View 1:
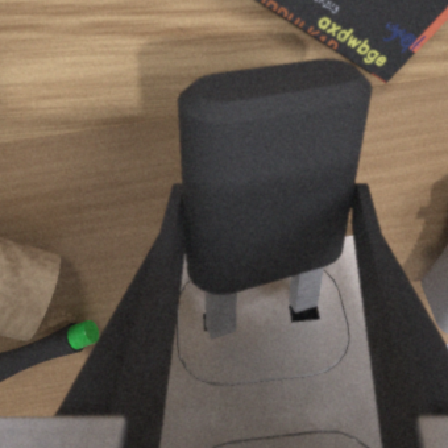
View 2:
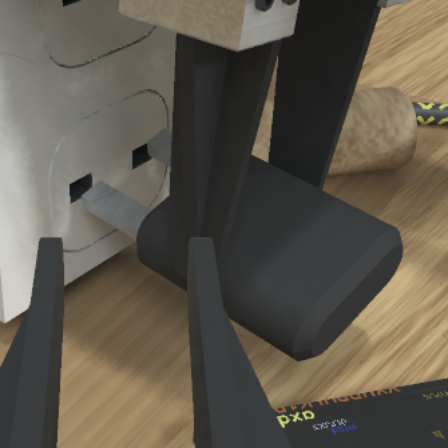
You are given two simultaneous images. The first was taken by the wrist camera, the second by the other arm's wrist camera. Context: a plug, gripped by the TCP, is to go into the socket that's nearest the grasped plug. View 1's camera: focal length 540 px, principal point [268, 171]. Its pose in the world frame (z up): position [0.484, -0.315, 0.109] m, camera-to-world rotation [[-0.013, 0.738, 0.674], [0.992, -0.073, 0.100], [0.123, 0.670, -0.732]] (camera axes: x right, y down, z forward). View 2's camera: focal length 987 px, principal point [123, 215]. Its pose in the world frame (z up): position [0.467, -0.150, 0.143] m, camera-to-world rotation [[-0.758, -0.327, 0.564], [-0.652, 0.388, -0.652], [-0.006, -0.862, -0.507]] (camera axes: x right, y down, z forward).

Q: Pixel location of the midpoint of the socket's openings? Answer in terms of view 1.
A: [261, 316]
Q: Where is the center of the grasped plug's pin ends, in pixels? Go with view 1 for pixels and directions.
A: [263, 317]
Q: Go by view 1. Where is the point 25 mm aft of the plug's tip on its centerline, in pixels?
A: [268, 243]
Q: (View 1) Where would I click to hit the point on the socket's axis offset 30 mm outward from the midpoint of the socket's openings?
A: [262, 239]
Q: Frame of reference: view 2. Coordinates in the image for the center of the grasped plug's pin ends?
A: [123, 166]
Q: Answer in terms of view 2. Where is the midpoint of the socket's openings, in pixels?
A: [112, 170]
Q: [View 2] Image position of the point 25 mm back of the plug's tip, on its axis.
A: [205, 212]
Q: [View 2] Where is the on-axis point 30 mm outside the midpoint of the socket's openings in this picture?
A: [215, 211]
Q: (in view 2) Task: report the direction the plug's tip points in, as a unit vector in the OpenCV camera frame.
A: [-0.72, -0.43, 0.54]
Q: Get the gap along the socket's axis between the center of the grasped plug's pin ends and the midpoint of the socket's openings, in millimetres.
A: 3.5
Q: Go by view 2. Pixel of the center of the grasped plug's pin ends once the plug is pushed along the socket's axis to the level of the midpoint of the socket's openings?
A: [112, 162]
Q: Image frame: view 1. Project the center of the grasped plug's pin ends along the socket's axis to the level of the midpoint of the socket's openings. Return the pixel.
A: [262, 324]
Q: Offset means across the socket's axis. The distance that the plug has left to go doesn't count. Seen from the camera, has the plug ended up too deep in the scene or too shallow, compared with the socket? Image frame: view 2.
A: Too shallow
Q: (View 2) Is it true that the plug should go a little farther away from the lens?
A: Yes
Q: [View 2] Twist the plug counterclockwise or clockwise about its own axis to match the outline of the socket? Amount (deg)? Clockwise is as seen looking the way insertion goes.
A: 16° clockwise
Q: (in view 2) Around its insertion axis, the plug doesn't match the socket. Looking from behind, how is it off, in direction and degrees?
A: Counter-clockwise by 16°
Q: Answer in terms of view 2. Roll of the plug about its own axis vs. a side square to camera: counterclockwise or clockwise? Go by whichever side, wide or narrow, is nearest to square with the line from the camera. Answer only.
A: clockwise
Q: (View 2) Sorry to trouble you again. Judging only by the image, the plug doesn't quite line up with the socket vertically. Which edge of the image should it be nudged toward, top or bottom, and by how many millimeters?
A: Bottom, 1.9 mm
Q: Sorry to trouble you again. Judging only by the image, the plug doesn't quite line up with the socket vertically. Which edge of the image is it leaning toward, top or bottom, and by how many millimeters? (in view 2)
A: Top, 1.9 mm
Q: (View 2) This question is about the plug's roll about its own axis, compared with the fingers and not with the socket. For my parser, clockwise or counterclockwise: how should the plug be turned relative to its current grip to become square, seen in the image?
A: clockwise
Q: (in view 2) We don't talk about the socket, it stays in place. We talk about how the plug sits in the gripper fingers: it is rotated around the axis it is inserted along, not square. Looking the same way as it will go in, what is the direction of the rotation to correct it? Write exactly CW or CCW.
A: CW
